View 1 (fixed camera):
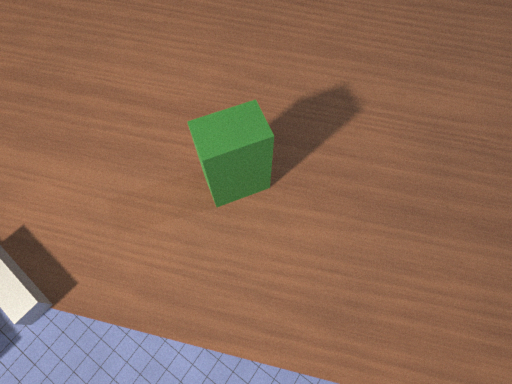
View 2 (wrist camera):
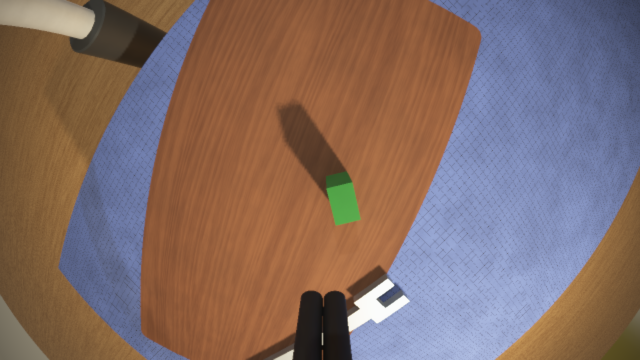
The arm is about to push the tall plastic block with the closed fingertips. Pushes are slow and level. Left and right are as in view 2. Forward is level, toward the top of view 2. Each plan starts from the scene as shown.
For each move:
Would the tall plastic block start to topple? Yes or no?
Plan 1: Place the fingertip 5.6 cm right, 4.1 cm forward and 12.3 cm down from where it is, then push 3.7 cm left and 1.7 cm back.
Yes
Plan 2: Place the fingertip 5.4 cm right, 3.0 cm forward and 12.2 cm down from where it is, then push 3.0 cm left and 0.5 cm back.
Yes
